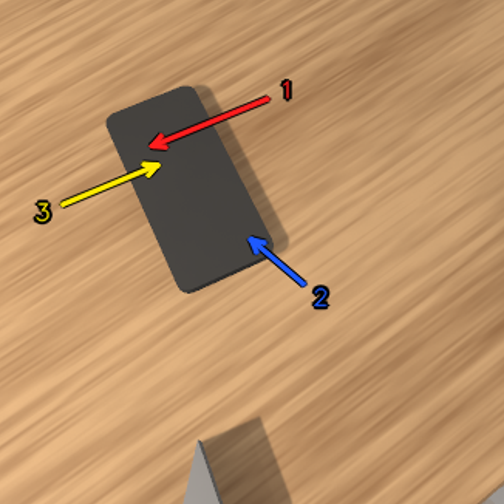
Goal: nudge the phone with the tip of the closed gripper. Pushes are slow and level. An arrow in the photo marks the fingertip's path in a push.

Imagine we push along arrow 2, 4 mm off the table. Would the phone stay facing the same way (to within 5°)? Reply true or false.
true
